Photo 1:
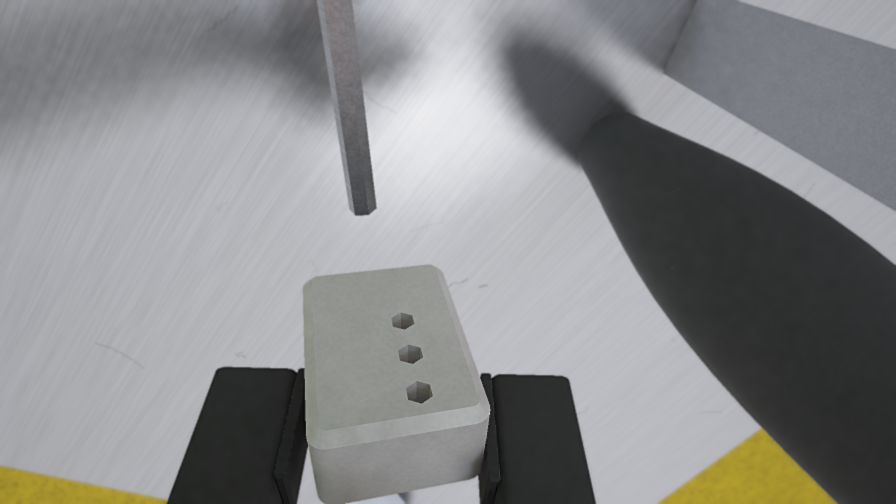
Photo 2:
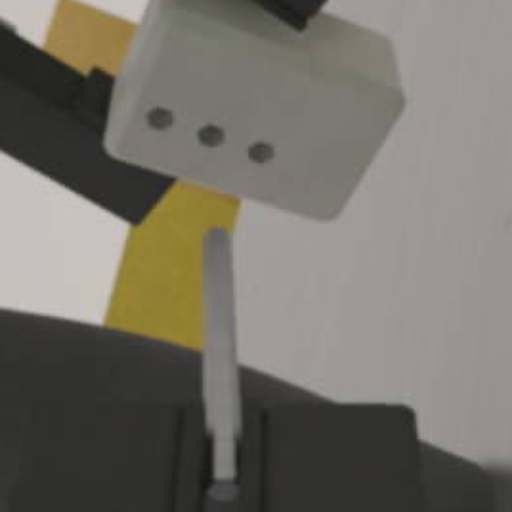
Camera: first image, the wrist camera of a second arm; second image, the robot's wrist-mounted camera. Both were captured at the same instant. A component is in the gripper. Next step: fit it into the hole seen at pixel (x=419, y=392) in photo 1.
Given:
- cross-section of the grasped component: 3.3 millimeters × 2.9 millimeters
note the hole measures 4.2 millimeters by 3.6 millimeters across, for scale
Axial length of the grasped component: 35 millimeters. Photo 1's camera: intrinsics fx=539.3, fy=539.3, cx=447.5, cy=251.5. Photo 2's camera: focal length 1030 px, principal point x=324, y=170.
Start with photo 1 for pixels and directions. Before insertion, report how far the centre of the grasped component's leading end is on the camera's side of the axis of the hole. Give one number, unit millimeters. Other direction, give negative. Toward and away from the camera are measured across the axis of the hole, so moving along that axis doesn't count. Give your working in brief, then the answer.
Photo 1: tip at x=363, y=210, hole at x=419, y=392
Photo 2: tip at x=217, y=235, hole at x=160, y=119
Let g be the gap along the axis, d the offset away from photo 1's camera, and s the offset to the right in photo 1
s ≈ -6.8 mm
In photo 1 it looks 21.2 mm out along the axis: 0.63 g + 0.78 d + 0.05 s = 21.2
In photo 2 it looks 7.8 mm across the axis (right is positive): 0.93 d - 0.38 s = 7.8
Solving: g = 27.2 mm, d = 5.6 mm
Answer: -5.6
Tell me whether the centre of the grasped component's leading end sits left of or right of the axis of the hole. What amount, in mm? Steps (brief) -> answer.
Tip at x=363, y=210, hole at x=419, y=392
Gap along the axis ≈ 27.5 mm
Pushed straight in, it lands at x=372, y=364
Its miss has a component of 46.3 px left
Scale that way ≈ 6.81 px/mm
Offset = 46.3 / 6.81 = 6.8 mm
Answer: Left, 6.8 mm
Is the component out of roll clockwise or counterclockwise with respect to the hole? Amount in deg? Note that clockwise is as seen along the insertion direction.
Counterclockwise, 19°
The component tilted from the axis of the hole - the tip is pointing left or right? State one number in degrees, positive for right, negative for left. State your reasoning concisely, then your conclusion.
Tip at x=363, y=210
20 mm back along its center line: x=339, y=38
If it were straight, that would be at x=353, y=38
The difference has a component of 13.7 px left
At about 10.27 px/mm, that's 13.7 / 10.27 = 1.3 mm
Its back end leans asin(1.3 / 20) = 4° that way, so its tip points right
Answer: +4
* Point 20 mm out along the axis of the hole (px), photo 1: x=421, y=285
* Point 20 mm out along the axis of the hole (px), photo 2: x=149, y=214
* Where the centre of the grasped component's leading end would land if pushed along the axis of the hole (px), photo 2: x=220, y=100
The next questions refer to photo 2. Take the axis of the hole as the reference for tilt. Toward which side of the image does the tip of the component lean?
Left
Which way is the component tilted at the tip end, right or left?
Left
